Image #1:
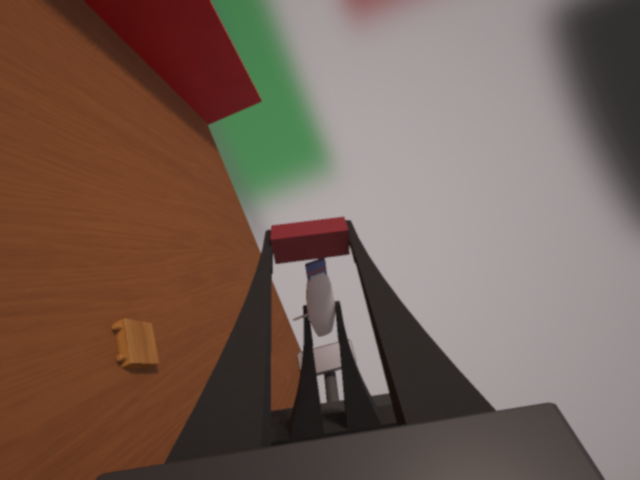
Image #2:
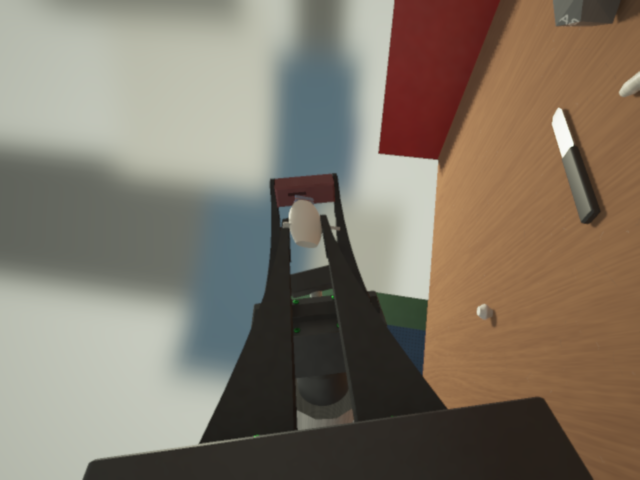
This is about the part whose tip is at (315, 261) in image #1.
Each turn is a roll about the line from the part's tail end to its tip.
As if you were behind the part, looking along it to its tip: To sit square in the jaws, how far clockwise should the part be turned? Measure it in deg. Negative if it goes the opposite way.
-16
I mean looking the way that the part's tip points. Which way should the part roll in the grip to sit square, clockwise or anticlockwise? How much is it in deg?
16° anticlockwise
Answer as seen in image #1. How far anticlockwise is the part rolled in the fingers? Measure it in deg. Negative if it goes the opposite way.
16
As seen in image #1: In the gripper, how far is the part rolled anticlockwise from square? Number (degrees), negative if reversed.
16
